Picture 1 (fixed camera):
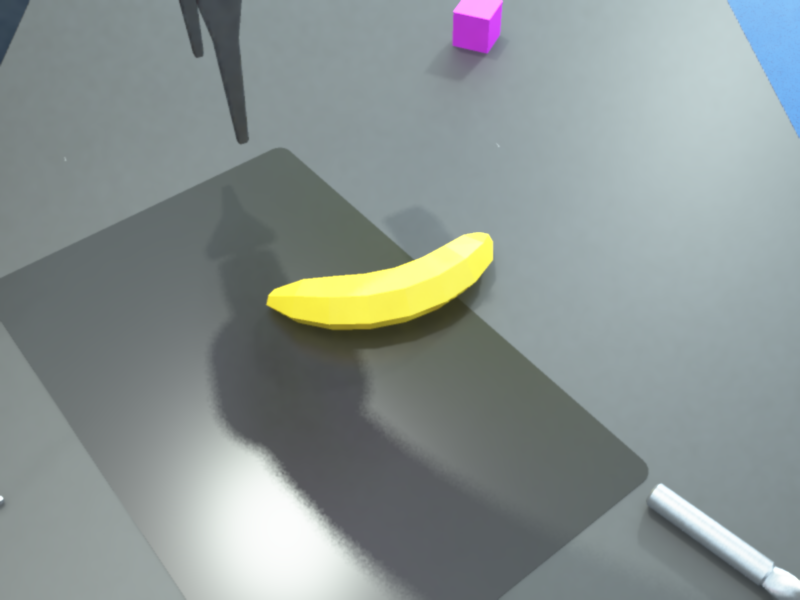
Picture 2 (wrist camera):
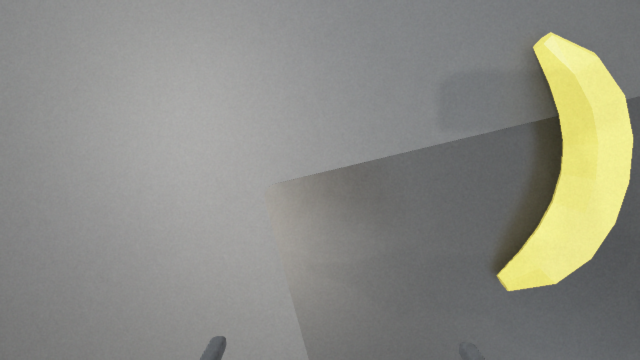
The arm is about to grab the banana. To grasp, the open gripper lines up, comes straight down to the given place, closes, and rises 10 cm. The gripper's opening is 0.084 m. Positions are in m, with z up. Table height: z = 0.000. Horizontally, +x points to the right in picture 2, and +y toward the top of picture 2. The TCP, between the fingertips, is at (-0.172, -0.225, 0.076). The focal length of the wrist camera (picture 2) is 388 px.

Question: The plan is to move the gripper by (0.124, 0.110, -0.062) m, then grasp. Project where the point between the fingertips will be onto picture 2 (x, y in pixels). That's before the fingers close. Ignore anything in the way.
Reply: (606, 51)

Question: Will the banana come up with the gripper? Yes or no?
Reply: No

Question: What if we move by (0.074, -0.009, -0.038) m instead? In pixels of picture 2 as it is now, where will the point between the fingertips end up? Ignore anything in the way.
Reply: (498, 314)

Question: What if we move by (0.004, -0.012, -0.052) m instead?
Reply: (344, 304)

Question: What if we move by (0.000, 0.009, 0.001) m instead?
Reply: (342, 324)

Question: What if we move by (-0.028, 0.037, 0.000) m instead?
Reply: (261, 247)

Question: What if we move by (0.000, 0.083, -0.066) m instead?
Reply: (337, 109)

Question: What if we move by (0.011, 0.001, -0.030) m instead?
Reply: (363, 301)
